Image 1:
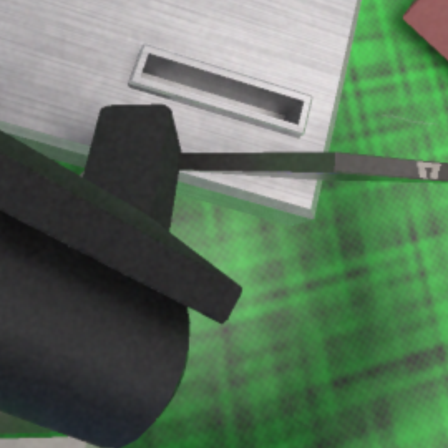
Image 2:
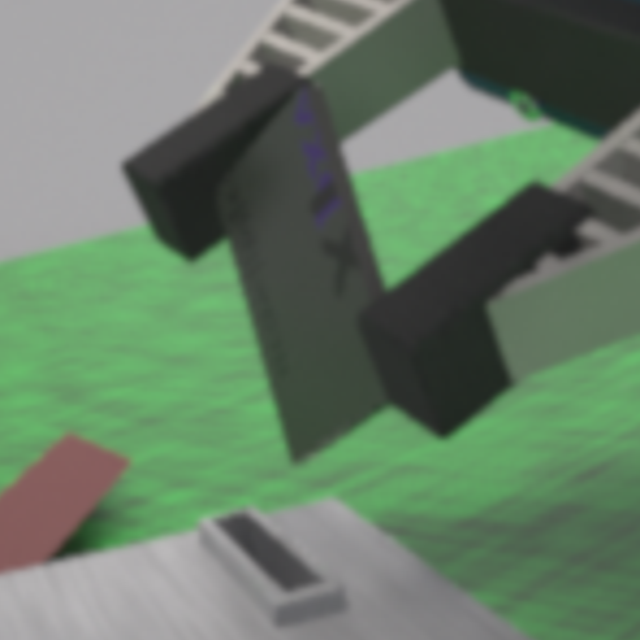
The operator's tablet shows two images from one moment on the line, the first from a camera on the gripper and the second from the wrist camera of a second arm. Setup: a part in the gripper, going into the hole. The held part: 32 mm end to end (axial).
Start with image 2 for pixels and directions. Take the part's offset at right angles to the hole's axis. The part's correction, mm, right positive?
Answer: -10.1 mm
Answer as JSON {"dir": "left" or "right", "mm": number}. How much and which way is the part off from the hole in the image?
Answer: {"dir": "right", "mm": 10.1}
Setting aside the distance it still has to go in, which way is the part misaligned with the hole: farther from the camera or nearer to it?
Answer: Farther
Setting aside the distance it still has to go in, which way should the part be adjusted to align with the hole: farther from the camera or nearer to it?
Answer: Nearer
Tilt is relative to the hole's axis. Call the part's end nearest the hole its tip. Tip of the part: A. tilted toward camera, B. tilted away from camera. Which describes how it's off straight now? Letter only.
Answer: A
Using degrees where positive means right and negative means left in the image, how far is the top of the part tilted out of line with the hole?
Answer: -7°
